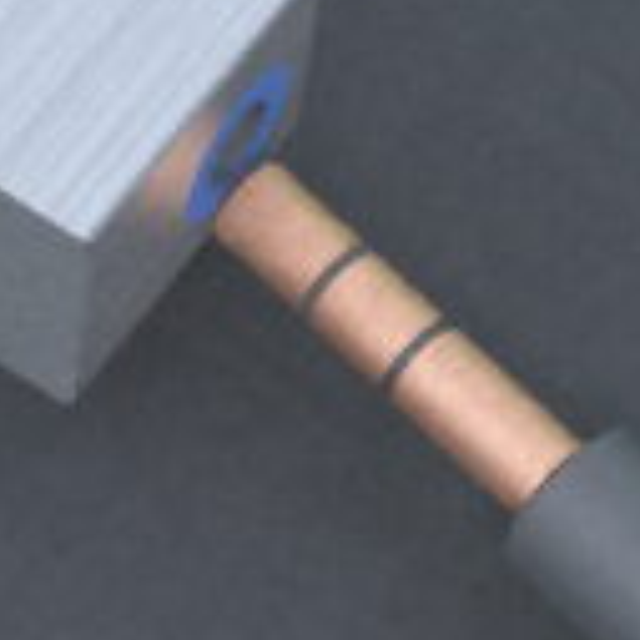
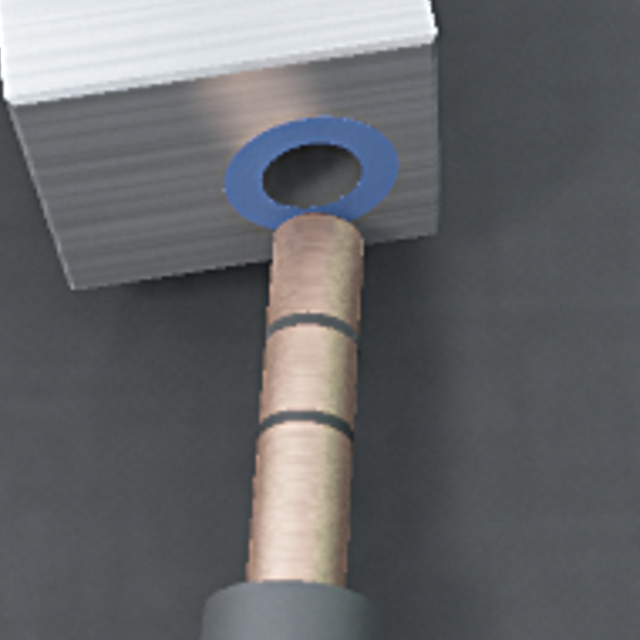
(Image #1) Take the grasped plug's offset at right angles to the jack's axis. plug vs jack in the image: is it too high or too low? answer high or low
low
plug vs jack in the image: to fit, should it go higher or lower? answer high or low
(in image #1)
high
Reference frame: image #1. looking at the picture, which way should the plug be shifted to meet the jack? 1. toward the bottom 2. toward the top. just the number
2
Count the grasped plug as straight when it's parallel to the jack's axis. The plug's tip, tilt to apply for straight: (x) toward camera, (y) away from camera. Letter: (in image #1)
x
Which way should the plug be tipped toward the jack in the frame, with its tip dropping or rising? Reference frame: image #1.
dropping
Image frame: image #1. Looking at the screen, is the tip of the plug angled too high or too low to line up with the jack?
Too high
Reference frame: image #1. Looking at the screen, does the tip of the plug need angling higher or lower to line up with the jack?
Lower
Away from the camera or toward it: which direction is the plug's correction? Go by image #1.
Toward the camera.
